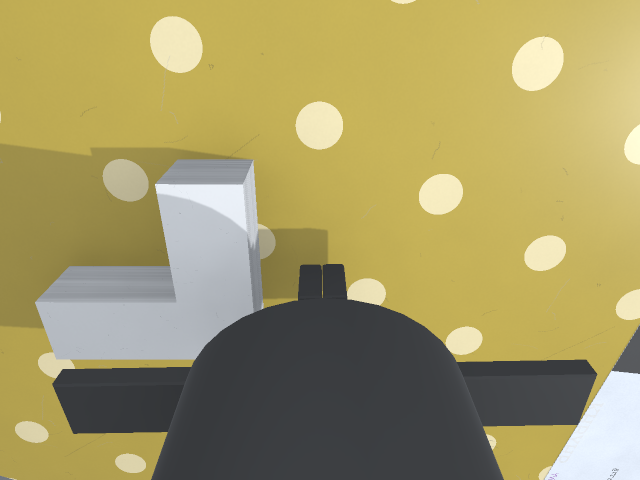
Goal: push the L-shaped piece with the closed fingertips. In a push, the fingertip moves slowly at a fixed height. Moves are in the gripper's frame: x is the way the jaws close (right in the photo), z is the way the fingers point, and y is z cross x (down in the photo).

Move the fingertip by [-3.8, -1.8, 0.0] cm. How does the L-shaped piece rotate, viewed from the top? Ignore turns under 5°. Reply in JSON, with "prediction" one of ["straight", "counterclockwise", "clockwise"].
{"prediction": "counterclockwise"}

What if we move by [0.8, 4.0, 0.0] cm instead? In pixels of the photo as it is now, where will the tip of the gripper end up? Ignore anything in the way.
[343, 378]
